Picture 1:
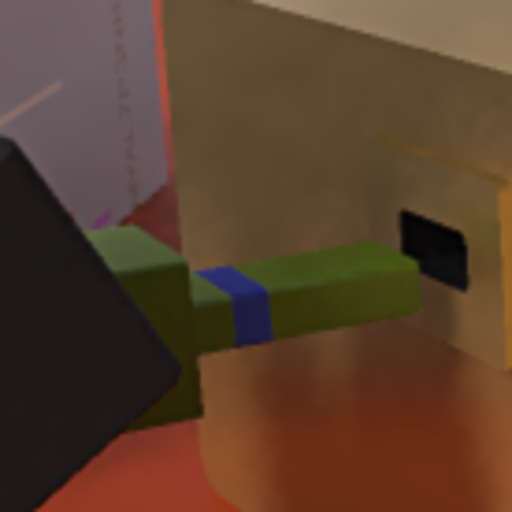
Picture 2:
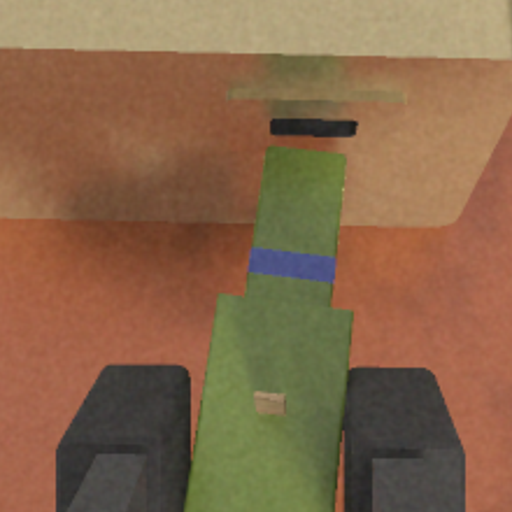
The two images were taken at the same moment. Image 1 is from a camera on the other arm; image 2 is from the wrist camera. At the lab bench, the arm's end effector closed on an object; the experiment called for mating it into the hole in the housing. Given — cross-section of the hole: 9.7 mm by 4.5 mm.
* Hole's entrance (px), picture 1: (433, 249)
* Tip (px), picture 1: (397, 275)
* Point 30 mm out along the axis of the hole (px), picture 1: (75, 331)
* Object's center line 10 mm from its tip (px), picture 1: (276, 297)
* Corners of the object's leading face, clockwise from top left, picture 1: (373, 239), (418, 262), (423, 312), (377, 287)
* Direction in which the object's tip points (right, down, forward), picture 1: [0.94, -0.16, 0.30]
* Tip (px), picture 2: (306, 156)
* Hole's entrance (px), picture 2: (313, 128)
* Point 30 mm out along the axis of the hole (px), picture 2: (315, 396)
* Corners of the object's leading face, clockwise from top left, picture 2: (268, 145), (345, 153), (344, 167), (268, 158)
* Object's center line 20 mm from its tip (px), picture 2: (284, 328)
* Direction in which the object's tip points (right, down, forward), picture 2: [0.14, -0.87, 0.48]
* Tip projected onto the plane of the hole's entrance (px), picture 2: (306, 133)
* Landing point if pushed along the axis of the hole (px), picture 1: (429, 268)
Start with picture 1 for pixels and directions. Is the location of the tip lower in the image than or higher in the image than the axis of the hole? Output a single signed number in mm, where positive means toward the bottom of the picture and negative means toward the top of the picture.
+1.3
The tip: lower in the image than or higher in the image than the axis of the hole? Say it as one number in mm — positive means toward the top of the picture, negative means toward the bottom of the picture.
-1.3
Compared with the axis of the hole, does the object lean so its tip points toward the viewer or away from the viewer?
Toward
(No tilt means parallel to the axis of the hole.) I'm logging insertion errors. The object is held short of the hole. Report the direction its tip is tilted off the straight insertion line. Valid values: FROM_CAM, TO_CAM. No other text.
TO_CAM
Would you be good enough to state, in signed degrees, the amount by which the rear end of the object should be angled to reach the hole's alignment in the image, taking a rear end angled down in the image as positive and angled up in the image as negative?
+2°
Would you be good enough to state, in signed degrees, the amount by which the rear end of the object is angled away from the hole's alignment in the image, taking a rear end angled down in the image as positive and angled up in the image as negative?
-2°
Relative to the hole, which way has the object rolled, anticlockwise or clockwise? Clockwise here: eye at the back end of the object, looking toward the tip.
Anticlockwise
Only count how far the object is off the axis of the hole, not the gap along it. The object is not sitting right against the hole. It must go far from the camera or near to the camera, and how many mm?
Near to the camera, by 1.2 mm.
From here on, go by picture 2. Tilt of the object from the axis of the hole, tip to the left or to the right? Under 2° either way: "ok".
Right
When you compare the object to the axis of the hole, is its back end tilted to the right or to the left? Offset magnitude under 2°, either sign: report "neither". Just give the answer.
Left
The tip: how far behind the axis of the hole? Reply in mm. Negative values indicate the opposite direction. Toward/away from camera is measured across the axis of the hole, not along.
+1.6
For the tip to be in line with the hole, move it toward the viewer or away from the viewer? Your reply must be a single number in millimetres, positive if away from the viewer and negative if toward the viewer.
-1.6
